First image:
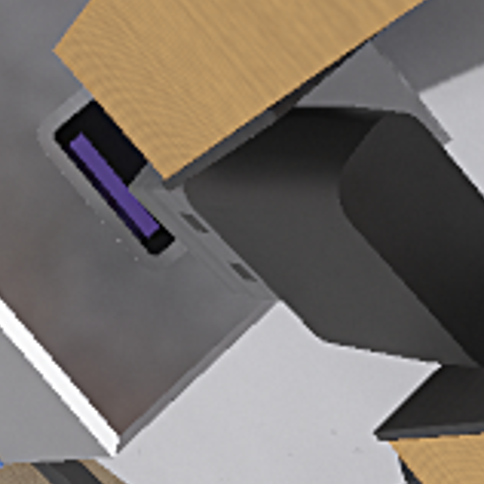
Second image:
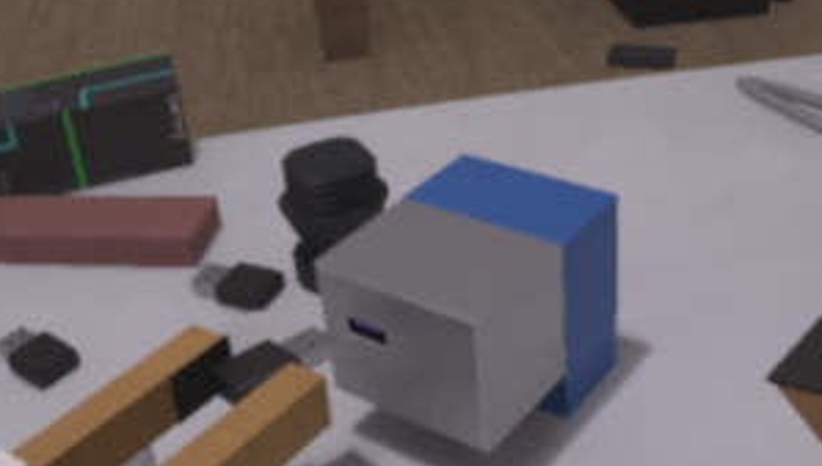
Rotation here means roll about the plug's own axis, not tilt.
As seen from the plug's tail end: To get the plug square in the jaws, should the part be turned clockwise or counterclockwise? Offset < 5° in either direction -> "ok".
Clockwise

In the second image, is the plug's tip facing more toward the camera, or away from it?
Away

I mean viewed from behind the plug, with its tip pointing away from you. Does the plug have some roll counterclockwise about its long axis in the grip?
Yes

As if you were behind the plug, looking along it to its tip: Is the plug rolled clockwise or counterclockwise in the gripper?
Counterclockwise
